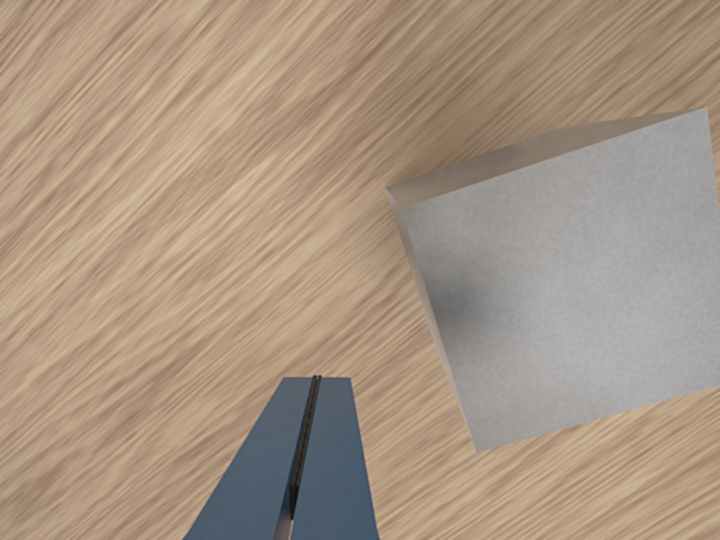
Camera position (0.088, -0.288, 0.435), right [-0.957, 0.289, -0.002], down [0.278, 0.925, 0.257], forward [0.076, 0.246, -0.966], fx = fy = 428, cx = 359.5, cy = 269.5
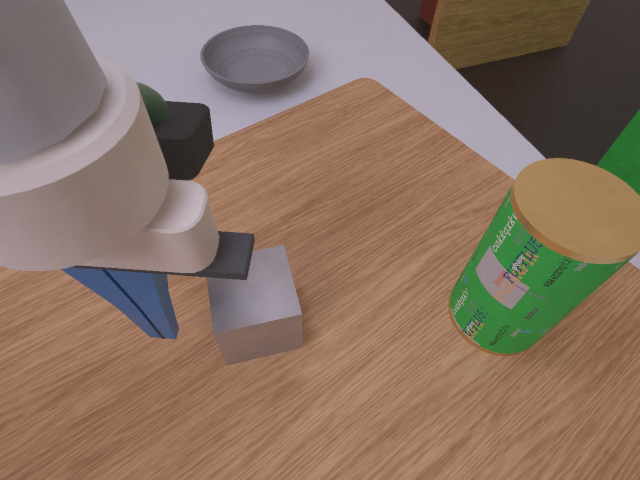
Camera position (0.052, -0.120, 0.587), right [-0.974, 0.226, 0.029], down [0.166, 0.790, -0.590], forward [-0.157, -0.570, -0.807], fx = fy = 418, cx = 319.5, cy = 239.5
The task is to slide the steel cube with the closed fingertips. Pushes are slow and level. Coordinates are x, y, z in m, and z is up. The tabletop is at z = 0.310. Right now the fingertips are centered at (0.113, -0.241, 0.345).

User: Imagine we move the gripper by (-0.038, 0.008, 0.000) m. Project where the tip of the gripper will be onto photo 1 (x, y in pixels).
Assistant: (484, 373)

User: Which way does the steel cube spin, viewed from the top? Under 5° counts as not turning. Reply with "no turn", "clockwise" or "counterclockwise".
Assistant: counterclockwise

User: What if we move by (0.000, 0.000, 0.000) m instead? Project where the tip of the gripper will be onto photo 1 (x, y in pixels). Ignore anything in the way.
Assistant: (318, 388)

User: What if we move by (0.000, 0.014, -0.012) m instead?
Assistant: (338, 410)

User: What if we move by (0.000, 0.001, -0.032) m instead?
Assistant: (329, 337)

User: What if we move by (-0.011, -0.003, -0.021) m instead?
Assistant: (357, 328)
